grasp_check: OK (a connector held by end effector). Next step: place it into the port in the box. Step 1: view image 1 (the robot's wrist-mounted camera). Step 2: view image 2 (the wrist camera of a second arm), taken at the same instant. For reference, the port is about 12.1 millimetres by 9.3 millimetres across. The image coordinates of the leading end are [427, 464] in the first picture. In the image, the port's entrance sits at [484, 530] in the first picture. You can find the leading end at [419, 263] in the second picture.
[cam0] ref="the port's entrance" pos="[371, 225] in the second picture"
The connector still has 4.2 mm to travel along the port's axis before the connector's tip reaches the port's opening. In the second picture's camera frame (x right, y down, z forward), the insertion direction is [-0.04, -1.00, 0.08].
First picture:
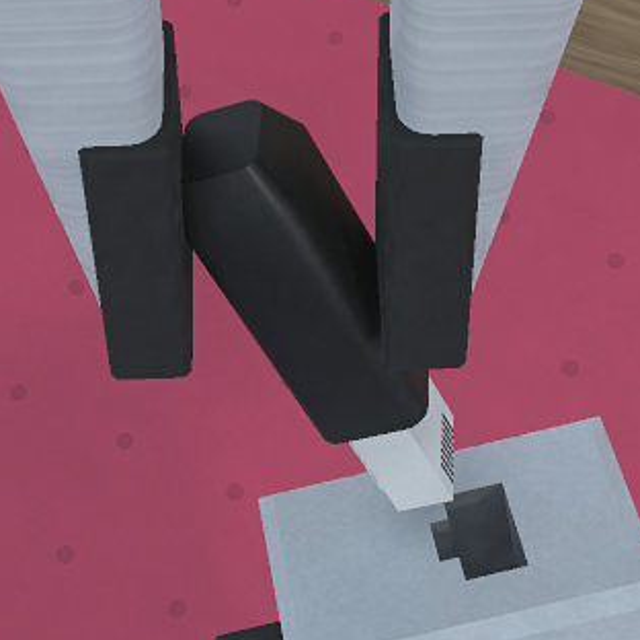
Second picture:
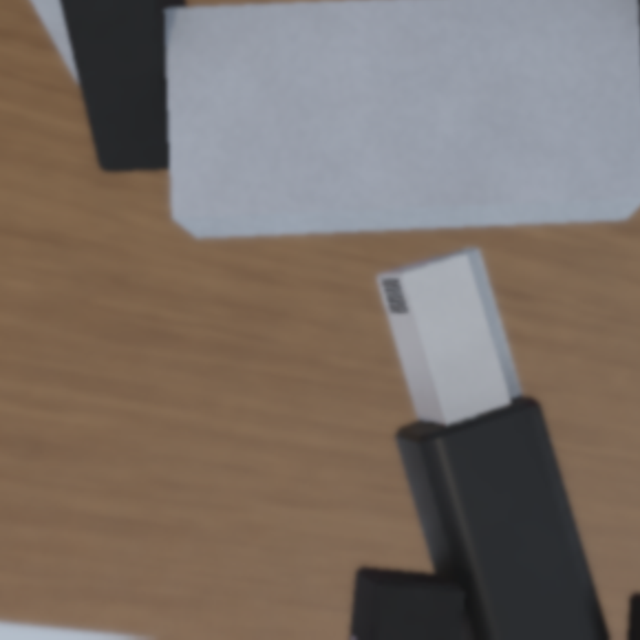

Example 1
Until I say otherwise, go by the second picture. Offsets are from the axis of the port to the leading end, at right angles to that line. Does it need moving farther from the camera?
No.
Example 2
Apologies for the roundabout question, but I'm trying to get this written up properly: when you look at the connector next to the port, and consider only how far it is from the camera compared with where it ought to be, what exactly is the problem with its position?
It's too far from the camera
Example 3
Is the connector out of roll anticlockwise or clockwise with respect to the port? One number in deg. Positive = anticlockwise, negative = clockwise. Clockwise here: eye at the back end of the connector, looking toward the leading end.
-14
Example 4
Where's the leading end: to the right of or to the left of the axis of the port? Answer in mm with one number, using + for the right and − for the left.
4
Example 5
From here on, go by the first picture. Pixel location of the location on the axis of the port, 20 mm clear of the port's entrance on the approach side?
[462, 410]
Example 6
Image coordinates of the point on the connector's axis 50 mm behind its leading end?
[242, 175]
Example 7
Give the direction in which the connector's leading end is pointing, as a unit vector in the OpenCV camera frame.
[0.42, 0.68, 0.60]
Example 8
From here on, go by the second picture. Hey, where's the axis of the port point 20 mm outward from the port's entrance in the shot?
[380, 441]
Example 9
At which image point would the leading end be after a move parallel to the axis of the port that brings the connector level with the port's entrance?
[417, 220]
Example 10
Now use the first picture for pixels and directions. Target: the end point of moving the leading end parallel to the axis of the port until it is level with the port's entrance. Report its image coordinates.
[431, 487]
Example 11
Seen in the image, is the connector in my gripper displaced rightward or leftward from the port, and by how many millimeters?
Leftward, 5 mm
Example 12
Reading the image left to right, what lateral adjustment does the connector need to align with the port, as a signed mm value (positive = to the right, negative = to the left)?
+5 mm
